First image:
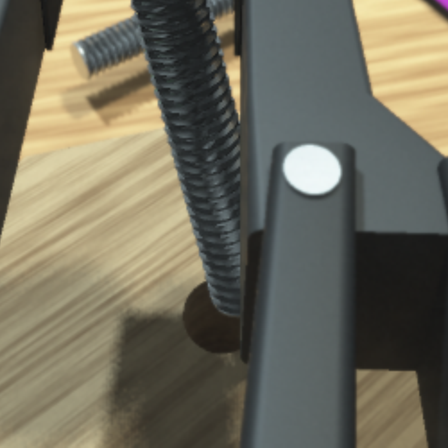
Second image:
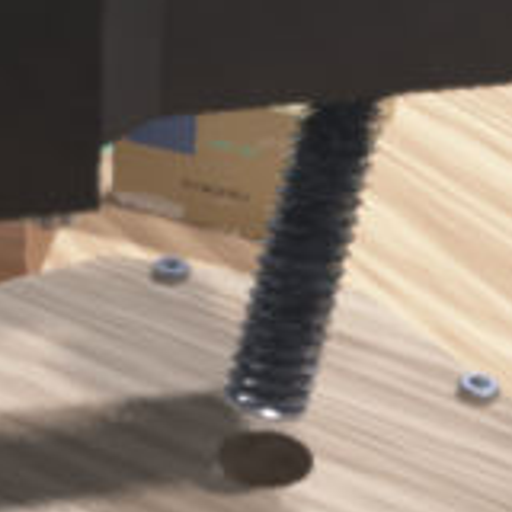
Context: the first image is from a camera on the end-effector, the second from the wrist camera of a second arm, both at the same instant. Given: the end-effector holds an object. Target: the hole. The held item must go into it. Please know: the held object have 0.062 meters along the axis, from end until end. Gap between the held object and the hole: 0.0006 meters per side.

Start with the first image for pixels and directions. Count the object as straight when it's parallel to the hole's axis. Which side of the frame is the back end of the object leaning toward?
Left
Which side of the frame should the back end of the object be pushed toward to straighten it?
Right
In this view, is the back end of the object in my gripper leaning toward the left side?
Yes
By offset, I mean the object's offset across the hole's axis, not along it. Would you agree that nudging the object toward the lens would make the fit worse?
Yes
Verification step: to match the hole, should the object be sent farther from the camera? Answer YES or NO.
YES
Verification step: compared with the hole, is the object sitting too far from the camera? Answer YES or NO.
NO
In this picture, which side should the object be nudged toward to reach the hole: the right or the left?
It should be nudged toward the left.
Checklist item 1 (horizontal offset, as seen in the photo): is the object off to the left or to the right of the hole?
Right
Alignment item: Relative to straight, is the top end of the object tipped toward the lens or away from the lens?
The top end is tipped 15° away from the lens.
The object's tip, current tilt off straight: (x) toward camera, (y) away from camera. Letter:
x
